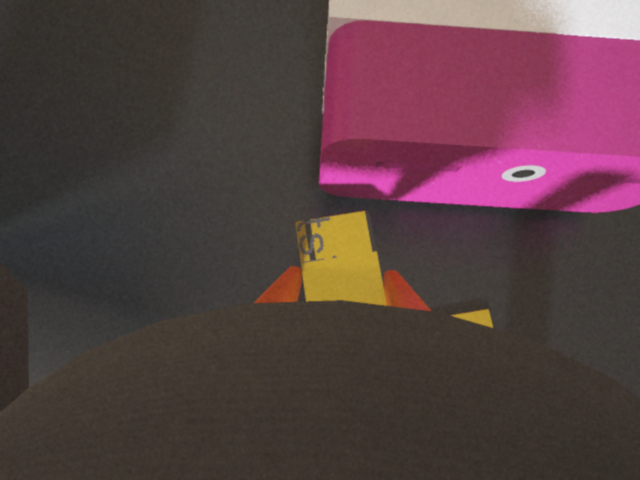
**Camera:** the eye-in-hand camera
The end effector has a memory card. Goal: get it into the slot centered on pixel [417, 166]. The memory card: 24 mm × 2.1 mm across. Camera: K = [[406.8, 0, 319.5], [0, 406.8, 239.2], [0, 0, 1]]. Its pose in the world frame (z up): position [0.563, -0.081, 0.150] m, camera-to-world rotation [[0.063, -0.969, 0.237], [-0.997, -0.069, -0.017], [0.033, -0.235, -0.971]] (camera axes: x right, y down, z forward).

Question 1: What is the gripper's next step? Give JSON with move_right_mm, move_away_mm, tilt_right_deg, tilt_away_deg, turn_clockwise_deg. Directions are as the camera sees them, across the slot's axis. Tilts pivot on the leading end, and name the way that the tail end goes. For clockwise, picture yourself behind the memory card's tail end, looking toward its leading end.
{"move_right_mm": 26.3, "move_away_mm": -8.3, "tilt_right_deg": -12, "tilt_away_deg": 0, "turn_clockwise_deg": 5}
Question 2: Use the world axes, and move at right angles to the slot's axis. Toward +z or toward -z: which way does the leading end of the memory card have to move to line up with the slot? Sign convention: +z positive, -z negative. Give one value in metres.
+0.0122
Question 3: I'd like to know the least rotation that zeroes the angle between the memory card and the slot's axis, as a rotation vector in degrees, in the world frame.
[0, -2, -11]
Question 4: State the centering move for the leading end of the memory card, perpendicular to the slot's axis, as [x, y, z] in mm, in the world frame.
[0.2, -24.7, 12.2]
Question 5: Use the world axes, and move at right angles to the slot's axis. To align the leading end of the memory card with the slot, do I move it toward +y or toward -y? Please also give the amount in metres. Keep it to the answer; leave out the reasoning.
0.0247 m -y
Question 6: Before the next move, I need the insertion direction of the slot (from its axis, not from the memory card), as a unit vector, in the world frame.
[1.00, 0.01, 0.00]
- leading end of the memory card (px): x=332, y=216
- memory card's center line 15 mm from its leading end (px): x=339, y=261
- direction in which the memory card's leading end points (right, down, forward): [-0.15, -0.96, 0.25]
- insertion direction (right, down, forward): [0.05, -0.97, 0.24]
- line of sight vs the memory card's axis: 72°
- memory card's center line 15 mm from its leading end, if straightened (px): x=329, y=262
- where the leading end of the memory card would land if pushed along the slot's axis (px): x=333, y=177
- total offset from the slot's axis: 0.0276 m
